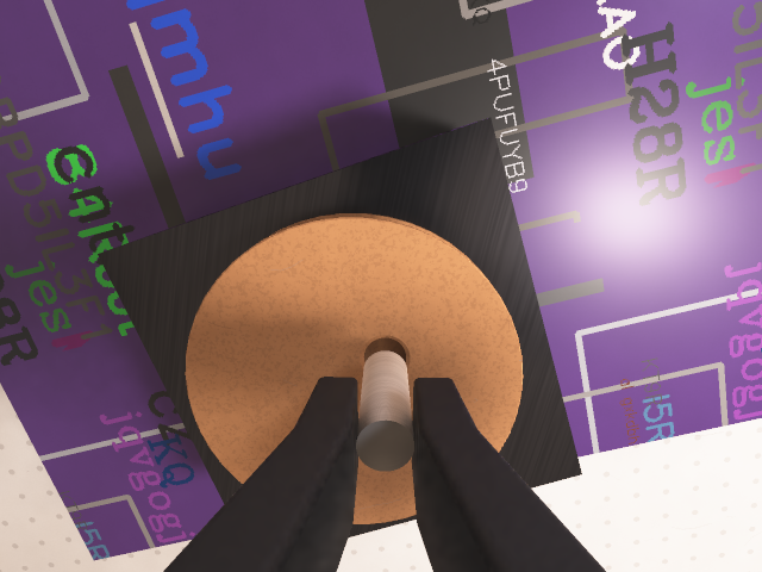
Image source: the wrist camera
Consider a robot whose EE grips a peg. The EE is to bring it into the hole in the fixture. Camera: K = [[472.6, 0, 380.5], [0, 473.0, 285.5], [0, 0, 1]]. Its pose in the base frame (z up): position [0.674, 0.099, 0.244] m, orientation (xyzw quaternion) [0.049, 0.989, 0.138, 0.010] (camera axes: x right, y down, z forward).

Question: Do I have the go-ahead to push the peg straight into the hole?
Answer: Yes. It's lined up and straight, so slide it straight in.
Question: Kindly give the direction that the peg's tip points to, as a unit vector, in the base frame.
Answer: [0.00, 0.00, -1.00]
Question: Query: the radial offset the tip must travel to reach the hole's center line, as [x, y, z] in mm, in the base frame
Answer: [0.0, -0.2, 0.0]
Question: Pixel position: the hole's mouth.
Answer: x=385, y=358
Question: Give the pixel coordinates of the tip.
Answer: x=385, y=370
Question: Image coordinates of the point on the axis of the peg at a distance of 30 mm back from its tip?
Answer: x=385, y=428
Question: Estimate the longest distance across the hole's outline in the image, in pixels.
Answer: 42 px
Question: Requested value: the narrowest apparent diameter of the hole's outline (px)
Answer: 39 px
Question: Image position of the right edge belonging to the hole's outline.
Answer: x=406, y=358
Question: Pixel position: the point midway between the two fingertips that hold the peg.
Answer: x=385, y=423
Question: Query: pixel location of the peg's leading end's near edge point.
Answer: x=385, y=350
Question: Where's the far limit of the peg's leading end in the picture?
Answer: x=385, y=390
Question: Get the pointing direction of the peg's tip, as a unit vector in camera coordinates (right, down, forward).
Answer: [0.01, -0.27, 0.96]
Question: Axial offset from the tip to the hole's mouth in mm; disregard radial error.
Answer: 8.1 mm
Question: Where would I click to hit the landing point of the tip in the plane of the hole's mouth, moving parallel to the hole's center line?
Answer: x=385, y=359
